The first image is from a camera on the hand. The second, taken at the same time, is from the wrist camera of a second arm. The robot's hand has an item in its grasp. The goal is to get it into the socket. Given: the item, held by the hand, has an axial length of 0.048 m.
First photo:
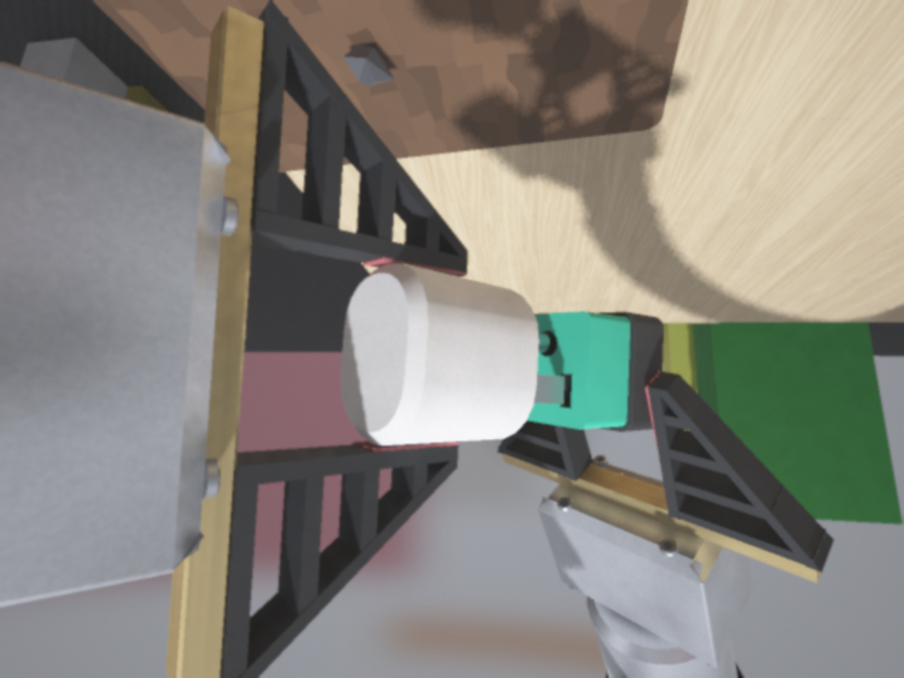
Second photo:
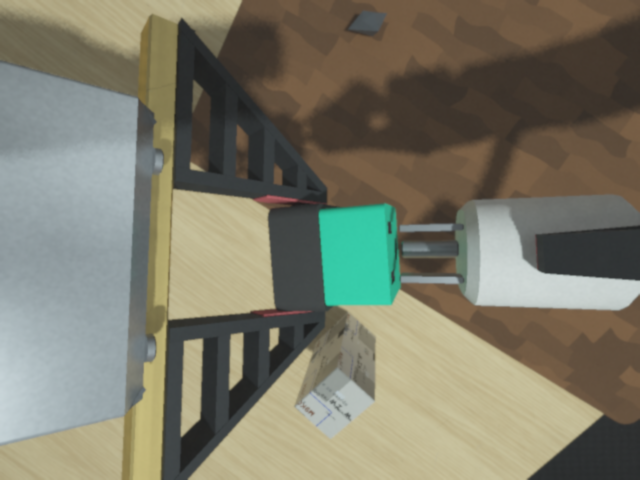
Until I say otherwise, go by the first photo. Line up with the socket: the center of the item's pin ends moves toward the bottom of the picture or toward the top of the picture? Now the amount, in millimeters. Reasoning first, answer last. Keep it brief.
Leading end at [541, 367], socket at [546, 367]
Gap along the axis ≈ 1.9 mm
Pushed straight in, it lands at [546, 367]
Its miss has a component of 0.4 px toward the top of the picture
Scale that way ≈ 4.09 px/mm
Offset = 0.4 / 4.09 = 0.1 mm
Answer: Down, 0.1 mm
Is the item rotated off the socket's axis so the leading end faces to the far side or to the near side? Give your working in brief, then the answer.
If it were straight, the item would be seen about 41° from end-on
It's seen about 38° from end-on
Its rear end leans 41 - 38 = 3° to the near side, so its leading end points to the far side
Answer: Far side
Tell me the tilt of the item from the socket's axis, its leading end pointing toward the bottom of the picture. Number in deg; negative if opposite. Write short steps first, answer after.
Leading end at [541, 367]
30 mm back along its center line: [448, 358]
If it were straight, that would be at [443, 362]
The difference has a component of 4.3 px toward the top of the picture
At about 4.91 px/mm, that's 4.3 / 4.91 = 0.9 mm
Its rear end leans asin(0.9 / 30) = 2° that way, so its leading end points toward the bottom of the picture
Answer: 2
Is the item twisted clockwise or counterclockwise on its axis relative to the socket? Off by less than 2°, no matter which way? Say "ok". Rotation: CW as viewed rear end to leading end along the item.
ok
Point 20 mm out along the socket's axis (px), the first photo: [485, 365]
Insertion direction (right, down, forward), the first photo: [0.78, 0.06, 0.62]
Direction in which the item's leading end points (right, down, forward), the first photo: [0.75, 0.09, 0.66]
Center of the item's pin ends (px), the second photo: [400, 250]
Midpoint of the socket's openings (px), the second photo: [393, 250]
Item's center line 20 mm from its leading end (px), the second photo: [480, 250]
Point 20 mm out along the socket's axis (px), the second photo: [472, 246]
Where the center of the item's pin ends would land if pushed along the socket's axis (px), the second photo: [393, 251]
